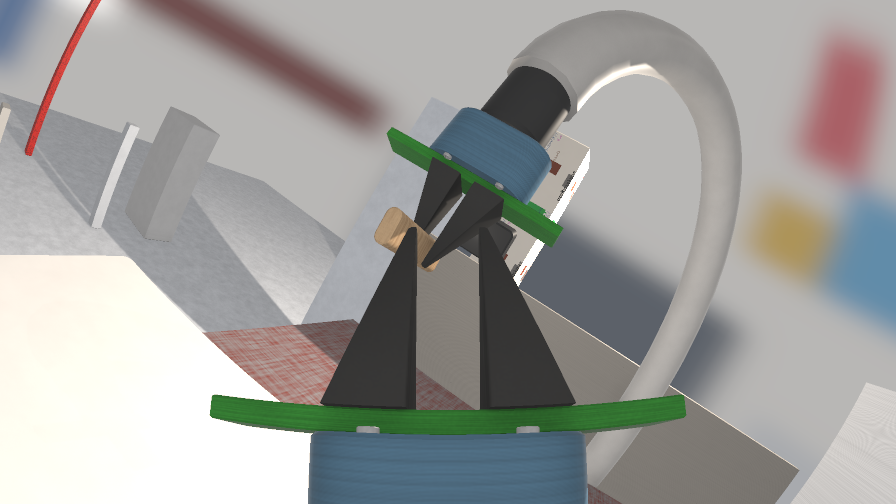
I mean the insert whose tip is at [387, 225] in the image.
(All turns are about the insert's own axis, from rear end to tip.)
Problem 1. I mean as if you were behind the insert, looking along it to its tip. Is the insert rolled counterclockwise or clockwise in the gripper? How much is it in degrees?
clockwise, 6°

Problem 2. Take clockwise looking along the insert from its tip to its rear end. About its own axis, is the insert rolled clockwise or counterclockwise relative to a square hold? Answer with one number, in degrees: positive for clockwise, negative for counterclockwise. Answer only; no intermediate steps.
-6
